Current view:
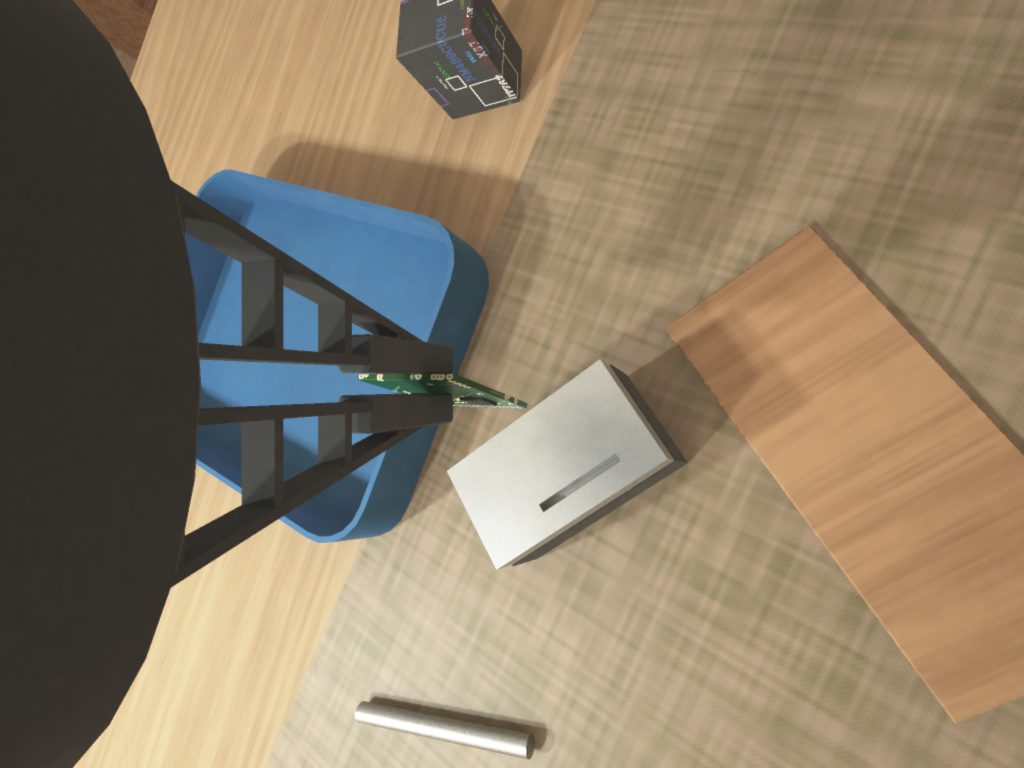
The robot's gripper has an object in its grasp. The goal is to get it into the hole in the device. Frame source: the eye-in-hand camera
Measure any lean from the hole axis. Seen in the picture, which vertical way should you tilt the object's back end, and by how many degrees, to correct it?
Down, 3°
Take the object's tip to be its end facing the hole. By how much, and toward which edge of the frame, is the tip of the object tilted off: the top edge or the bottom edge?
3° toward the bottom edge
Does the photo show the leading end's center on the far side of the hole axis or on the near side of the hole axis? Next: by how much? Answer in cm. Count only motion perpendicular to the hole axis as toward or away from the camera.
Far side, 2.37 cm
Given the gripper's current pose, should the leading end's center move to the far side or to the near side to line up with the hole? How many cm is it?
Near side, 2.37 cm
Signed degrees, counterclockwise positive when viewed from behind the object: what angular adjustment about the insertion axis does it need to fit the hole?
+37
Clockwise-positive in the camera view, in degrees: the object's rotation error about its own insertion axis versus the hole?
37°
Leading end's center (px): (483, 404)
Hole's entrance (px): (578, 483)
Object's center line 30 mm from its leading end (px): (424, 384)
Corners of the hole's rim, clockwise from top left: (538, 504), (615, 453), (620, 461), (543, 512)
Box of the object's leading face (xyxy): [442, 400, 527, 408]
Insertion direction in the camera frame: [0.43, 0.15, 0.89]
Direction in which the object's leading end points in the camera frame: [0.45, 0.20, 0.87]
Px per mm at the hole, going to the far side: 3.0
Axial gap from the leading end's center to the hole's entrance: 2.65 cm
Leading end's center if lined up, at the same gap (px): (547, 483)
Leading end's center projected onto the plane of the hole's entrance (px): (520, 413)
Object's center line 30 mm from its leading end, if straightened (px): (426, 390)
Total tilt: 3°
